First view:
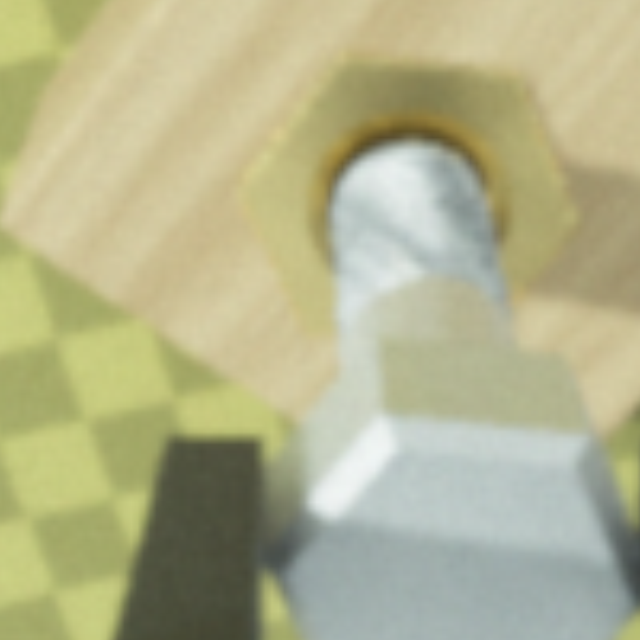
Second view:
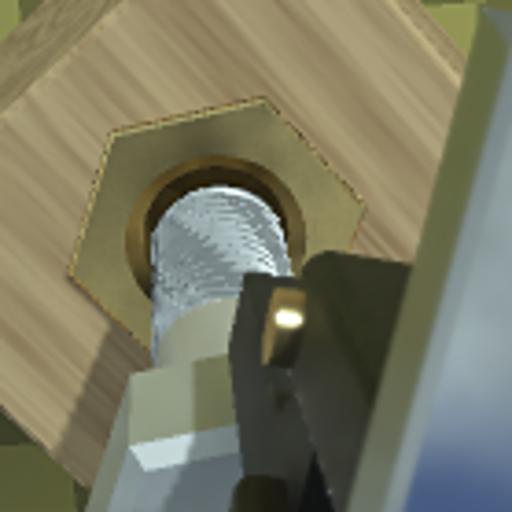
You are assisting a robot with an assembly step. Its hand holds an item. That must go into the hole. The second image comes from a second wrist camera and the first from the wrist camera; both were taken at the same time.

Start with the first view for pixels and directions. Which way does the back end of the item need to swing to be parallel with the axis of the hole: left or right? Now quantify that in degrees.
0 deg
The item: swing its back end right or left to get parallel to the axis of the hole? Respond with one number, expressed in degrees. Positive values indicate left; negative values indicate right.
0
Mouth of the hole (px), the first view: [409, 209]
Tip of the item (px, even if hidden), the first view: [410, 214]
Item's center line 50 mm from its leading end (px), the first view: [440, 442]
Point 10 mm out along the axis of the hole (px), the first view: [413, 246]
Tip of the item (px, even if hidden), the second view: [218, 247]
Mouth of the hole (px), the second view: [215, 242]
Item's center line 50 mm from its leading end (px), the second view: [238, 443]
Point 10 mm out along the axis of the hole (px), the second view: [219, 273]
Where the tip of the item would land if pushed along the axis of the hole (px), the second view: [217, 242]
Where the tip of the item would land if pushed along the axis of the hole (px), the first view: [409, 207]
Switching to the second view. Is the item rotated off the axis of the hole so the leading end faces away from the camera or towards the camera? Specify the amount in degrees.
0 deg
